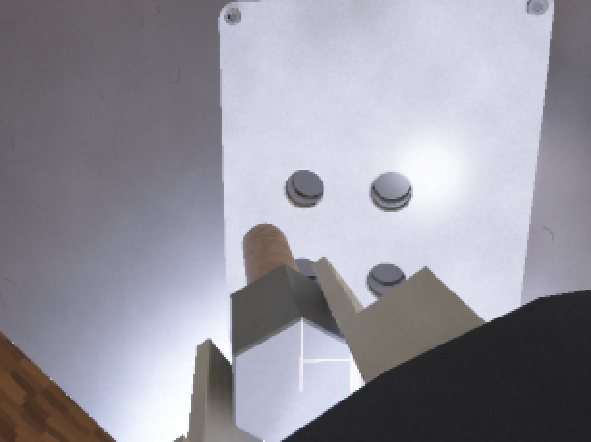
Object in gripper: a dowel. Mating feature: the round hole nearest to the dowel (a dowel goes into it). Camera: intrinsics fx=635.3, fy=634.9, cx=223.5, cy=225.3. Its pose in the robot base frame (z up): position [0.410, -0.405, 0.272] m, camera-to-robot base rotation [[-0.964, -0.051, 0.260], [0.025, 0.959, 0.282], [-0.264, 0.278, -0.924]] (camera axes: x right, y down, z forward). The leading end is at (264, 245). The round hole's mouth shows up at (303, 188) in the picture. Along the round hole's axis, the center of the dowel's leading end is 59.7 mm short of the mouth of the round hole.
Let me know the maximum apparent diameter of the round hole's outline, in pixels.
38 px
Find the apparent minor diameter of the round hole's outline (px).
37 px
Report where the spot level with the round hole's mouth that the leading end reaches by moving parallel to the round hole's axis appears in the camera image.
(295, 198)
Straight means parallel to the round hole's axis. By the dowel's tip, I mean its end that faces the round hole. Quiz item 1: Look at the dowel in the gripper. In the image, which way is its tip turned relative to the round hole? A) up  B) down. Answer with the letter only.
B
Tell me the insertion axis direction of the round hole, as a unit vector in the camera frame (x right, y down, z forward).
[0.26, -0.28, 0.92]
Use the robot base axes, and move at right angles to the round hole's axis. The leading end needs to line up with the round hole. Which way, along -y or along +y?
-y
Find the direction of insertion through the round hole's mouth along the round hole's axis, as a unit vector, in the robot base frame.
[0.00, 0.00, -1.00]
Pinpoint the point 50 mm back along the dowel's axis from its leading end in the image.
(278, 300)
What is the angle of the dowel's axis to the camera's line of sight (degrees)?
15 deg
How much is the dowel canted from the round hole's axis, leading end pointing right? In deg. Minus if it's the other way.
-15
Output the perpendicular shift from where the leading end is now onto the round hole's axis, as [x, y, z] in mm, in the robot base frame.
[-3.2, -4.1, 0.0]
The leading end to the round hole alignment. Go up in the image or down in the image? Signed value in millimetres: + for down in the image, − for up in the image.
-4
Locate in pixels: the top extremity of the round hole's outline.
(304, 169)
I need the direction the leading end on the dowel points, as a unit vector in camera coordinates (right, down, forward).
[0.00, -0.23, 0.97]
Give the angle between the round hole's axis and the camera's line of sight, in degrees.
15 deg
